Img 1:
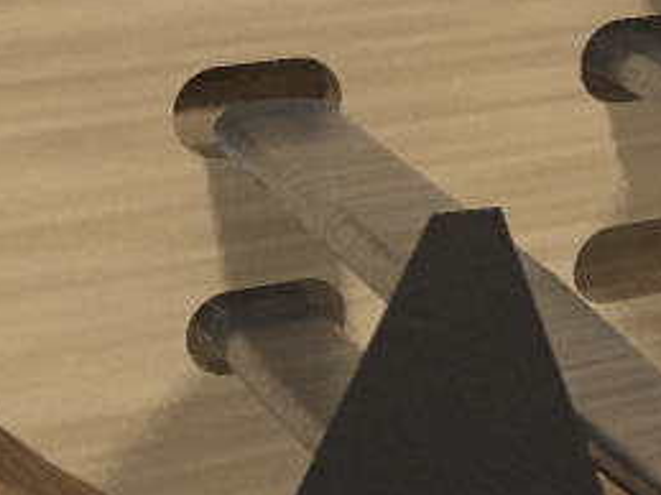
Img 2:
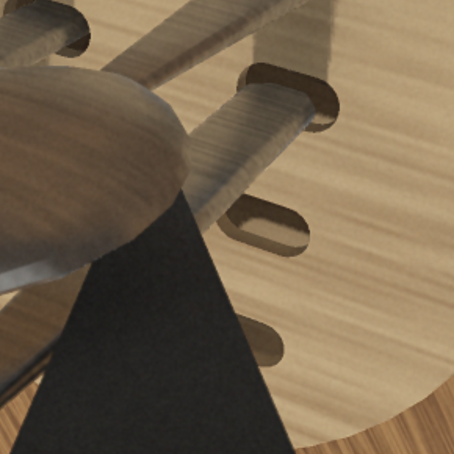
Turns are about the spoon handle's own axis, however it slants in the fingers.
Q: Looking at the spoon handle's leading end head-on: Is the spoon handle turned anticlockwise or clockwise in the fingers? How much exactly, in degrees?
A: anticlockwise, 8°

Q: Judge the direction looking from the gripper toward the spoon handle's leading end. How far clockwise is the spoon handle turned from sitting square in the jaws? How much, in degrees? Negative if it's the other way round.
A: +8

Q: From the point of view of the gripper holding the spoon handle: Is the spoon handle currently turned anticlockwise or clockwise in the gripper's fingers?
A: clockwise

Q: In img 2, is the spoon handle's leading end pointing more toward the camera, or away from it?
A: away

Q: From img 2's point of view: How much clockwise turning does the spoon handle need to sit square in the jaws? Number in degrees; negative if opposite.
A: -8
